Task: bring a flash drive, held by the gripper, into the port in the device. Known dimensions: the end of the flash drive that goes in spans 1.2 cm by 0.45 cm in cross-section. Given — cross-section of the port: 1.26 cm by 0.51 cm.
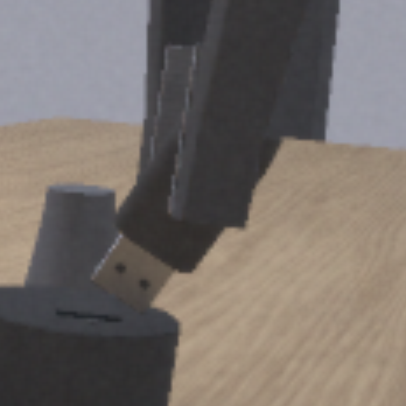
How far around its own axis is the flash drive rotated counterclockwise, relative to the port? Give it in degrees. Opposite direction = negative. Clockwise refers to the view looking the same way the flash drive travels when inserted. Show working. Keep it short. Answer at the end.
Across its leading end, its midline runs from (91, 276) to (144, 311)
Matched to the port, that would run from (91, 279) to (144, 308)
So it's rolled about 12° clockwise
So: -12
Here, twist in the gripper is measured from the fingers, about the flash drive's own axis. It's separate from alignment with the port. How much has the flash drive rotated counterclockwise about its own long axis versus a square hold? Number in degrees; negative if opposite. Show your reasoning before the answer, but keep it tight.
Across its leading end, its midline runs from (91, 276) to (144, 311)
Square in the fingers, that would run from (91, 280) to (144, 308)
So it's rolled about 14° clockwise
So: -14
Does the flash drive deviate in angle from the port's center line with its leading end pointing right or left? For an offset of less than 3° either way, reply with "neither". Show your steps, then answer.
Leading end at (118, 294)
10 mm back along its center line: (146, 254)
If it were straight, that would be at (125, 242)
The difference has a component of 22.1 px right
At about 5.32 px/mm, that's 22.1 / 5.32 = 4.2 mm
Its tail end leans asin(4.2 / 10) = 25° that way, so its leading end points left
So: left
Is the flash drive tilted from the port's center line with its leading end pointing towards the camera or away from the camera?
away
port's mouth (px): (88, 316)
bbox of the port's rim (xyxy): [55, 309, 123, 323]
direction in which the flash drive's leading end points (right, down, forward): [-0.53, 0.71, 0.46]
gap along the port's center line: 5.0 mm
